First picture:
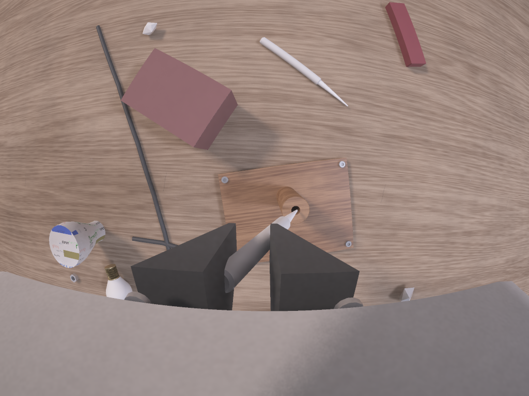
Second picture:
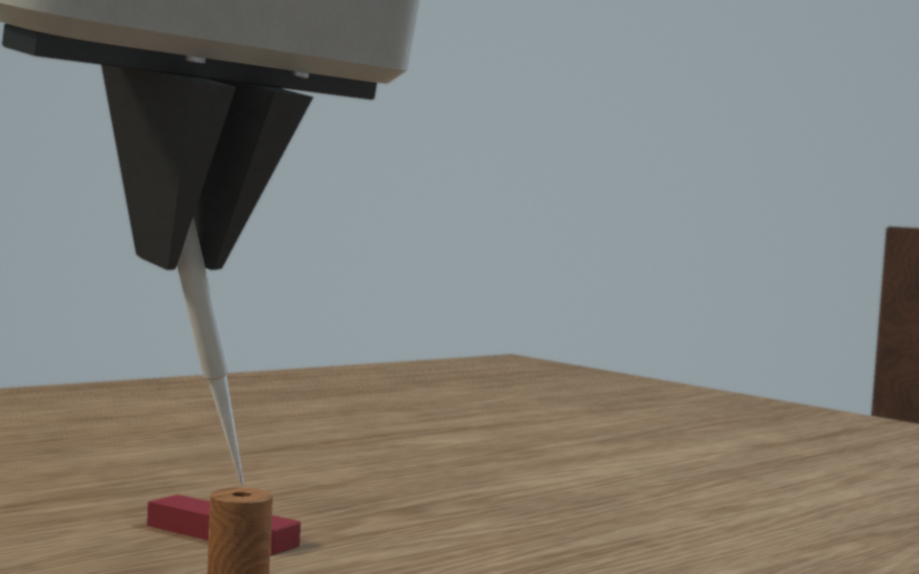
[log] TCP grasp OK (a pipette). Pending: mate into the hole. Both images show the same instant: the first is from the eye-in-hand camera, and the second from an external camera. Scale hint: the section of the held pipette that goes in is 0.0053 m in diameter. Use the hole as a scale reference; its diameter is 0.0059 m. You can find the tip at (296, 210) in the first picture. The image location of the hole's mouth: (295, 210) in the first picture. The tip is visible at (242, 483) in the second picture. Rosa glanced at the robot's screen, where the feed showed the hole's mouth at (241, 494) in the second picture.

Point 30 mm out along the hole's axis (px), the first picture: (302, 220)
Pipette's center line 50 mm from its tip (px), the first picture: (275, 230)
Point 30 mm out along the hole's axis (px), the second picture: (246, 394)
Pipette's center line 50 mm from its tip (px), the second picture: (205, 327)
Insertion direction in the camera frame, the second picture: [-0.06, 1.00, 0.07]
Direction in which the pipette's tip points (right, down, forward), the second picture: [0.16, 0.94, 0.30]
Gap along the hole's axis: 3.0 mm
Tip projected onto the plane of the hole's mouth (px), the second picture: (241, 493)
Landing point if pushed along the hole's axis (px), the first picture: (296, 209)
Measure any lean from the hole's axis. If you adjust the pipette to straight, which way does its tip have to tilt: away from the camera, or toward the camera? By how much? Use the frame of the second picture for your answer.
Toward the camera, 12 degrees
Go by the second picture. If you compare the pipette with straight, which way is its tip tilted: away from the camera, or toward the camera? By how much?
Away from the camera, 12 degrees
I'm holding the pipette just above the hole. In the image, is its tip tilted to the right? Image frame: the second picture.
Yes
